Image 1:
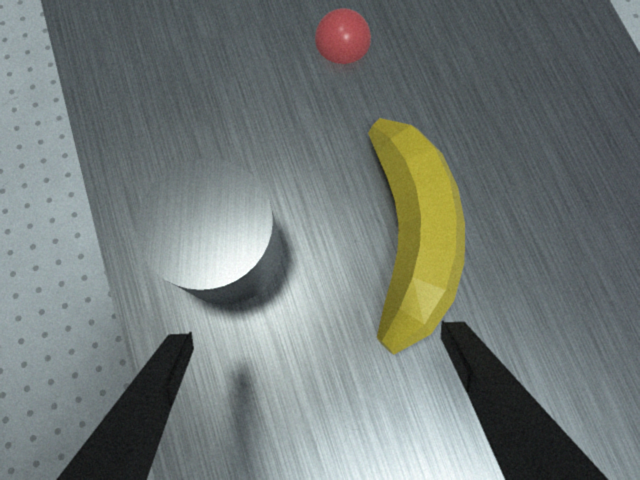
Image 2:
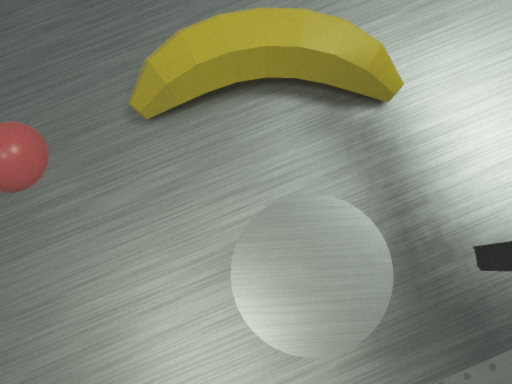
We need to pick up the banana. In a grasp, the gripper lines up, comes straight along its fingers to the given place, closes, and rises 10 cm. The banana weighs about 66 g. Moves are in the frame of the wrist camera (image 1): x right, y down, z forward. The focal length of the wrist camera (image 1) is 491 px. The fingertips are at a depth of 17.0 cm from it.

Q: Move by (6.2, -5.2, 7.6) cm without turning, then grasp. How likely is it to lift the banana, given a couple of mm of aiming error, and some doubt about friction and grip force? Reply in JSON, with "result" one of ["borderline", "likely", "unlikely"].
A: {"result": "borderline"}

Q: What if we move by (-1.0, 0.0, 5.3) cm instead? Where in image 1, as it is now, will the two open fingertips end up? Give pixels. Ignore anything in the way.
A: (202, 316) and (391, 308)

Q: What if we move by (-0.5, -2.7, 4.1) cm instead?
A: (206, 258) and (406, 249)

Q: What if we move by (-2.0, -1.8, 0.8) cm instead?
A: (142, 286) and (379, 276)

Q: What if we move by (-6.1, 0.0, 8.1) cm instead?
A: (113, 307) and (282, 300)
